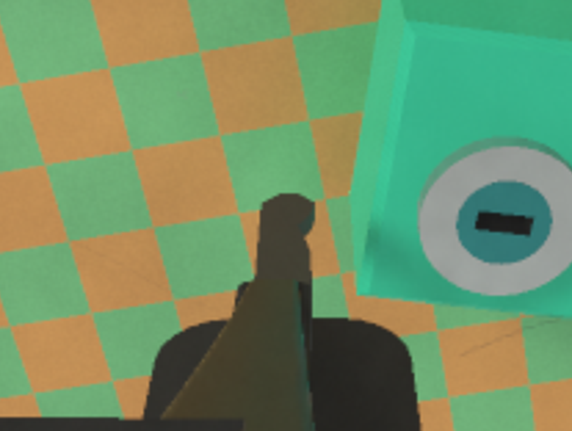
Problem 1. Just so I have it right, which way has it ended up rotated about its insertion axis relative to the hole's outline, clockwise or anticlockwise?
Anticlockwise

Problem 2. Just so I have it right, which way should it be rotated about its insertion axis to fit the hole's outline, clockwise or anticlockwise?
Clockwise

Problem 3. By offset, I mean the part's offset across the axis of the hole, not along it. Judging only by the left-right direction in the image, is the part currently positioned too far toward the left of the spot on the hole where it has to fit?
Yes

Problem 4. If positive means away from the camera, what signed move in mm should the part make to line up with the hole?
+9.0 mm

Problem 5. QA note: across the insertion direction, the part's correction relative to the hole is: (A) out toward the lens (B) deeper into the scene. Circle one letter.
B

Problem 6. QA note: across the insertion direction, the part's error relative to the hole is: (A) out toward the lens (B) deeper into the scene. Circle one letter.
A
